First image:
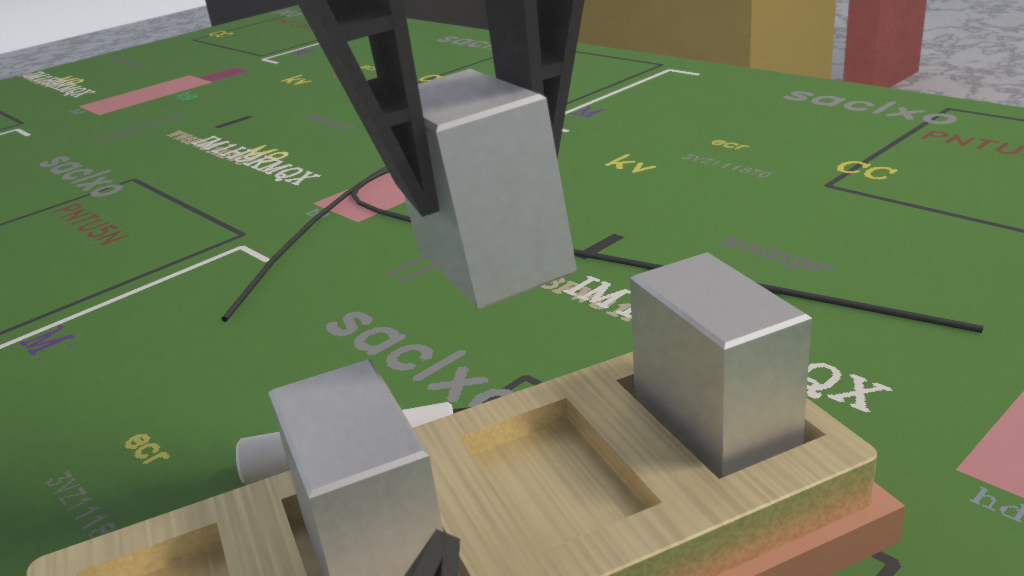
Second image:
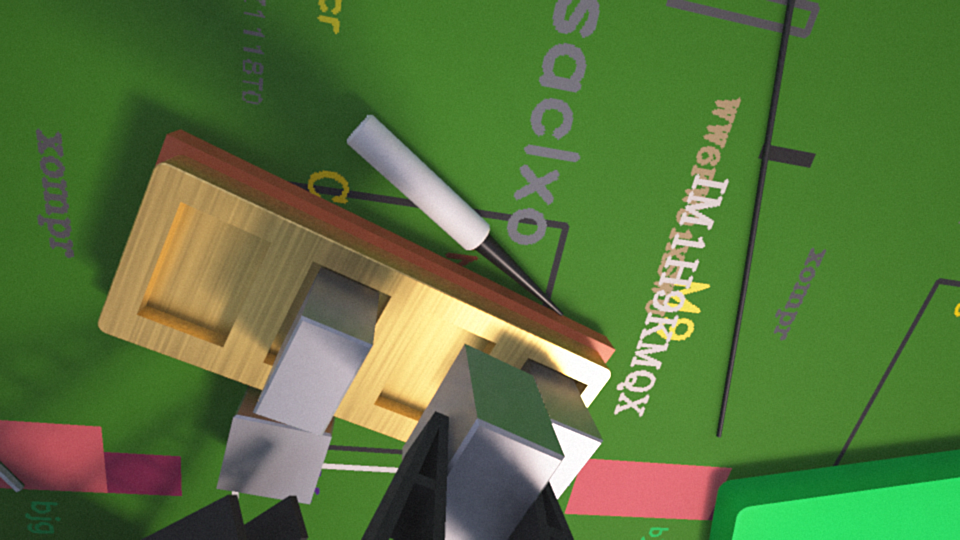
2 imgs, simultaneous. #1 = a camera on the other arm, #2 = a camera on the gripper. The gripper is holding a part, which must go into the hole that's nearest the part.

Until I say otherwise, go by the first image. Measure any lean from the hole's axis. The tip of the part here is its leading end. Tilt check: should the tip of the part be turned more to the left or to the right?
left
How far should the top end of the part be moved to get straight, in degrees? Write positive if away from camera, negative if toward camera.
-2.4°
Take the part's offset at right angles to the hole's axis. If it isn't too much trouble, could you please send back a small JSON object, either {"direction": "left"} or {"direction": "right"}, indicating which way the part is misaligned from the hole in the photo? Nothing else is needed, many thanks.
{"direction": "left"}
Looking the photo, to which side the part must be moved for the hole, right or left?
Right
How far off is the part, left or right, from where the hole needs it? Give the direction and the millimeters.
8.7 mm left
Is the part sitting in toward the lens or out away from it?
out
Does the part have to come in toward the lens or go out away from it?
in
